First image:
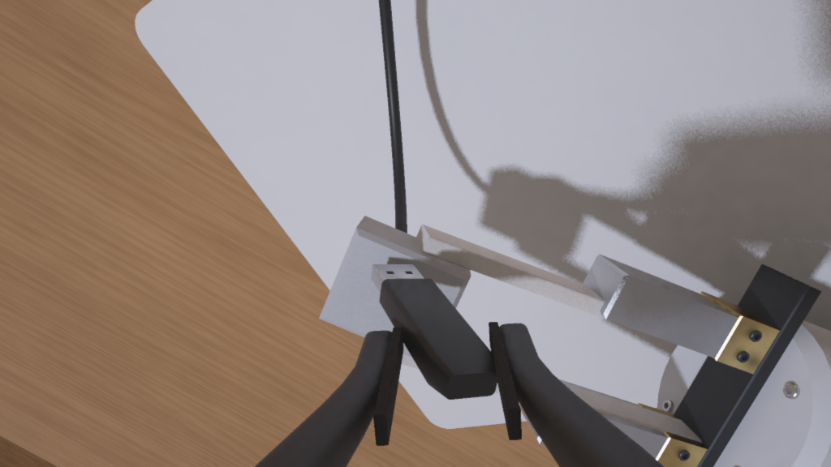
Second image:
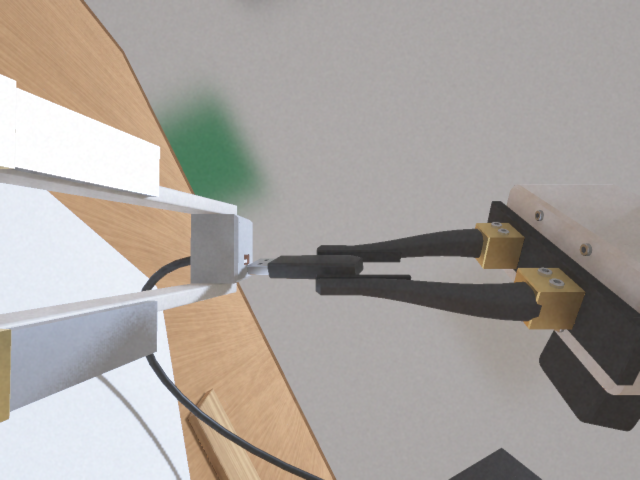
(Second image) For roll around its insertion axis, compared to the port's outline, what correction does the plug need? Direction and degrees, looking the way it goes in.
Clockwise 16°
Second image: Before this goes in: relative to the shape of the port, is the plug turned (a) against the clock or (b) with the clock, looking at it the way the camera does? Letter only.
a
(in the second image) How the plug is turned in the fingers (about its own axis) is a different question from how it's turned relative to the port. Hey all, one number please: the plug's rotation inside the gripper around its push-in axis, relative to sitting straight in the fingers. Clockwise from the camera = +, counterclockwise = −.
14°
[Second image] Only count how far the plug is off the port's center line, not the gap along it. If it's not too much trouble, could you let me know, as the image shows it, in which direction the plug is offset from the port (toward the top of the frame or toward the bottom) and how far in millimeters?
Toward the bottom of the frame, 3 mm
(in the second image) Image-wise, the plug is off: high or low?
Low
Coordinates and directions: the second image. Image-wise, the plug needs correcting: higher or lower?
Higher
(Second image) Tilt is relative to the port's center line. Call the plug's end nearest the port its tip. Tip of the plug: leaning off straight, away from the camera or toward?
Away
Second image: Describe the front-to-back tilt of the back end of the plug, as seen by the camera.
Leaning toward the camera
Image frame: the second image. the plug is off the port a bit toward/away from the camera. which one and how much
away, 2 mm
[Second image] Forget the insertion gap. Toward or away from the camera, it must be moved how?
Toward the camera
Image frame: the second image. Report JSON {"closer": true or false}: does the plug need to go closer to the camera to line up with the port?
{"closer": true}
